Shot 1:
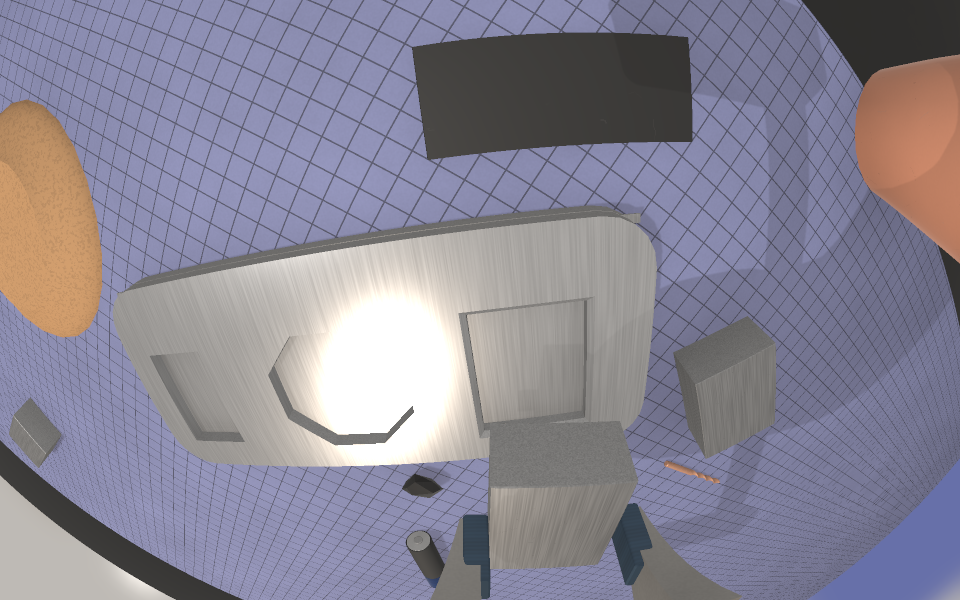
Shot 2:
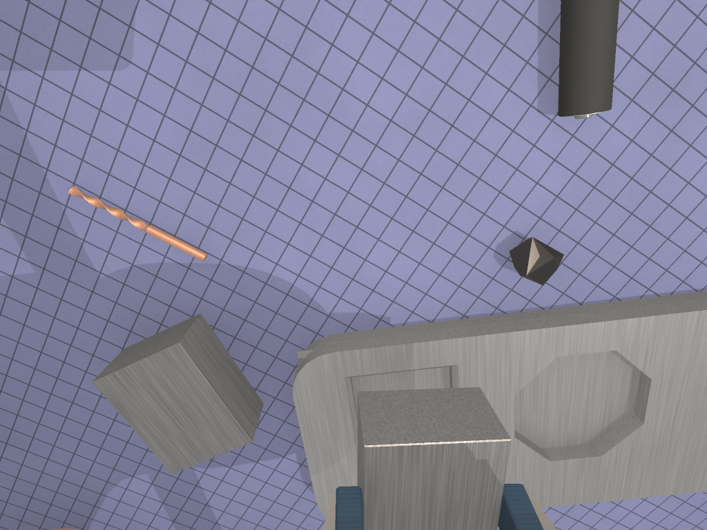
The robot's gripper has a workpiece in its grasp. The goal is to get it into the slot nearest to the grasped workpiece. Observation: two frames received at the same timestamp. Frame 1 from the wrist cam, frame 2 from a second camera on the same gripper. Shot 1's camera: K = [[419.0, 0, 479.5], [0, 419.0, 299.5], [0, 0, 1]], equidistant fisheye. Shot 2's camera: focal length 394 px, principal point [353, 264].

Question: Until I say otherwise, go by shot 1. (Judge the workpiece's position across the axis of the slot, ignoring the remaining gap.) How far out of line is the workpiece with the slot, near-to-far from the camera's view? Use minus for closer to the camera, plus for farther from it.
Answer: +17 mm
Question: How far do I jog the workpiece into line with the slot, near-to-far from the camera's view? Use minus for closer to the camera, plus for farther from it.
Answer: -17 mm
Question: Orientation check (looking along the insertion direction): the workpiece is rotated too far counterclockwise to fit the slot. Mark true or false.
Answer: False
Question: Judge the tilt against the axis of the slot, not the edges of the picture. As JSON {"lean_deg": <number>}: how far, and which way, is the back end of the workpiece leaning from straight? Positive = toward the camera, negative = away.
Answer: {"lean_deg": -2.0}
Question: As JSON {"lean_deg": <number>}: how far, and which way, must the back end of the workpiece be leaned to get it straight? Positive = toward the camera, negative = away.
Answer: {"lean_deg": 2.0}
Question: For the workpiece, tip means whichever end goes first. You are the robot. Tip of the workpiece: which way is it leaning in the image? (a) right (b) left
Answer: a
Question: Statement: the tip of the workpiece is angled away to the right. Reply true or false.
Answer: true
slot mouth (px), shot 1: [532, 375]
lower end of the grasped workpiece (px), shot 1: [546, 474]
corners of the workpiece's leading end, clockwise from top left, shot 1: [490, 422], [619, 420], [589, 512], [487, 514]
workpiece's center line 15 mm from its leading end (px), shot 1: [551, 515]
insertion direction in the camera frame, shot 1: [-0.03, -0.45, 0.89]
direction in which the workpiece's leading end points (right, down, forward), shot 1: [0.02, -0.49, 0.87]
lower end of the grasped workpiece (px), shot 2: [415, 454]
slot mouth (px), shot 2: [406, 427]
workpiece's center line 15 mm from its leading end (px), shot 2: [426, 495]
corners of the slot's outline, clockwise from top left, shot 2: [350, 381], [452, 369], [456, 470], [365, 479]
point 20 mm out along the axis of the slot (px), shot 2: [414, 470]
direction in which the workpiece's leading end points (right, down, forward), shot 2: [-0.06, -0.31, 0.95]
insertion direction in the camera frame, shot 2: [-0.01, -0.35, 0.94]
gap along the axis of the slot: 2.9 cm
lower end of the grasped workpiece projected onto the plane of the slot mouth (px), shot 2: [402, 392]
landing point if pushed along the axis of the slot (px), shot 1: [535, 413]
